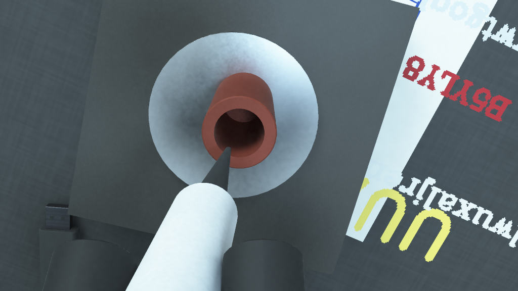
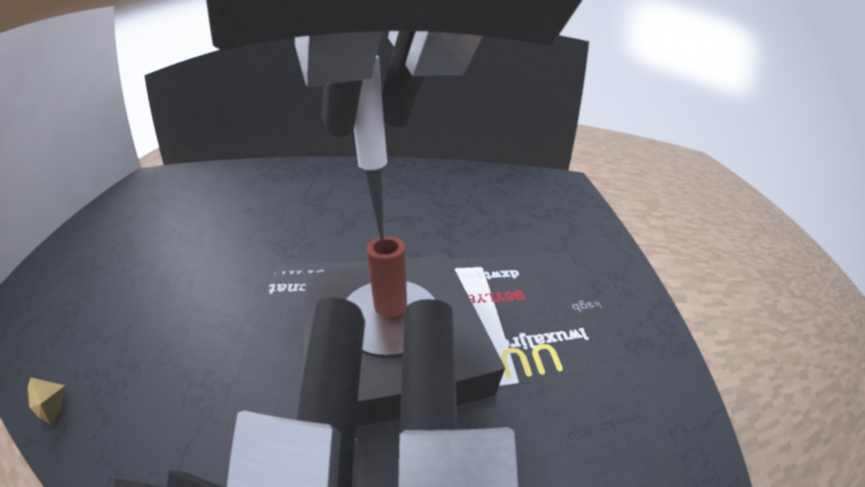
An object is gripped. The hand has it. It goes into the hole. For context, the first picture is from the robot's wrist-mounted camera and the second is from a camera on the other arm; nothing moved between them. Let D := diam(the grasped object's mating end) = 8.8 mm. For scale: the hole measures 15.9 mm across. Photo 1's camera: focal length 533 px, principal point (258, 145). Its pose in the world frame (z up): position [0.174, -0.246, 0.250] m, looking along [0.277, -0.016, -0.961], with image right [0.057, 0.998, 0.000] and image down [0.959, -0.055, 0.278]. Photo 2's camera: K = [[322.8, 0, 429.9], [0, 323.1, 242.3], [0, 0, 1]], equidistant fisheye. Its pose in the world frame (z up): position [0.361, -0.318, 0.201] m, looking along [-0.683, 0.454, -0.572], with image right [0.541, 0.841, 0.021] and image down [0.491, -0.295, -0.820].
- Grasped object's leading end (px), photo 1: (228, 149)
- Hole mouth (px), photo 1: (239, 133)
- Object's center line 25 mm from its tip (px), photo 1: (218, 177)
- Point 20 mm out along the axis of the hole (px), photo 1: (236, 151)
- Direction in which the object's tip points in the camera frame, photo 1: [0.05, -0.28, 0.96]
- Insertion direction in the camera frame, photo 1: [0.00, -0.28, 0.96]
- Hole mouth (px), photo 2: (385, 246)
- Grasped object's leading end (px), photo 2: (382, 241)
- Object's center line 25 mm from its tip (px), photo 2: (377, 203)
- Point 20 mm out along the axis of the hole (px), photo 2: (383, 218)
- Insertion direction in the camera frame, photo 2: [-0.02, 0.82, 0.57]
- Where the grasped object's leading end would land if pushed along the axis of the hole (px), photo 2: (383, 251)
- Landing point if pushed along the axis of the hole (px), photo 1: (229, 143)
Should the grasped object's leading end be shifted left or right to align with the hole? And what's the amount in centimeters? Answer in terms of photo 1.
0.25 cm right
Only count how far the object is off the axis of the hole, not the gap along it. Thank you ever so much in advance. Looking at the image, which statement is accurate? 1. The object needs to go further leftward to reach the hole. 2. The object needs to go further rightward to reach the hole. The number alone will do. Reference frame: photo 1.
2
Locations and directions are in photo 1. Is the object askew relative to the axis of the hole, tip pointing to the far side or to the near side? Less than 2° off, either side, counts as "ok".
ok
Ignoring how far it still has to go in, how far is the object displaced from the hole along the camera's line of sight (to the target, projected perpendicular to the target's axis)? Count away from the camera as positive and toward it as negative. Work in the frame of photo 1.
+3.7 mm
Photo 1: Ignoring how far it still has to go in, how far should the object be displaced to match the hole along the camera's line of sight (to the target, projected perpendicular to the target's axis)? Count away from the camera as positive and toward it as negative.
-3.7 mm
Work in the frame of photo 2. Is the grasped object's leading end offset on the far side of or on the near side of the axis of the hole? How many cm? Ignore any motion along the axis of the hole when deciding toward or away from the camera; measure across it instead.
0.41 cm to the near side
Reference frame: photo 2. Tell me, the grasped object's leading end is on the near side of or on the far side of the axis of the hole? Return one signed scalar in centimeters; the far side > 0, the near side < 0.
-0.41
